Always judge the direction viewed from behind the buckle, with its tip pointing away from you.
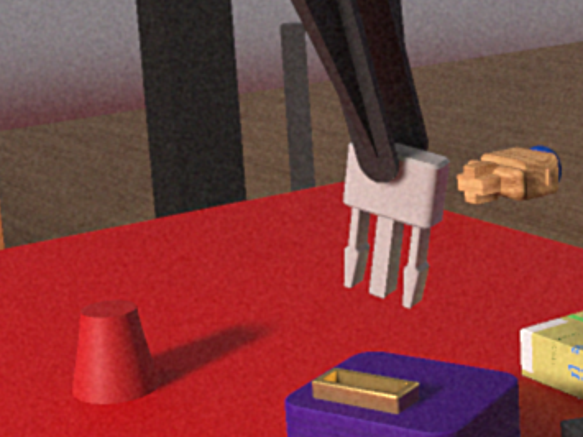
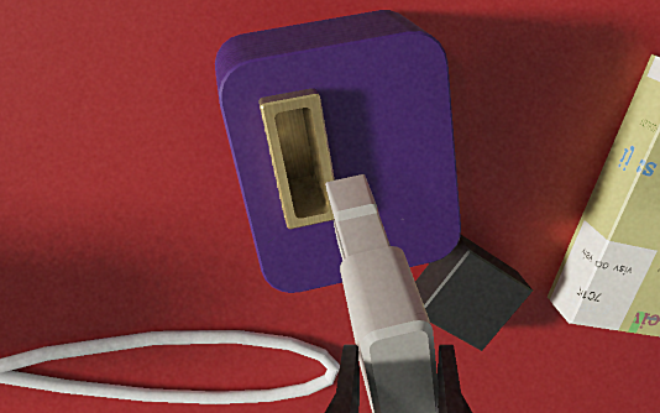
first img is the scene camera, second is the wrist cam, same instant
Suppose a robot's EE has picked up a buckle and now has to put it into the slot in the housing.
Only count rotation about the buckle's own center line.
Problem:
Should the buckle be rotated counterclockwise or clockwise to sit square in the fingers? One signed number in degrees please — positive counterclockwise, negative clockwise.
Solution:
-5.9
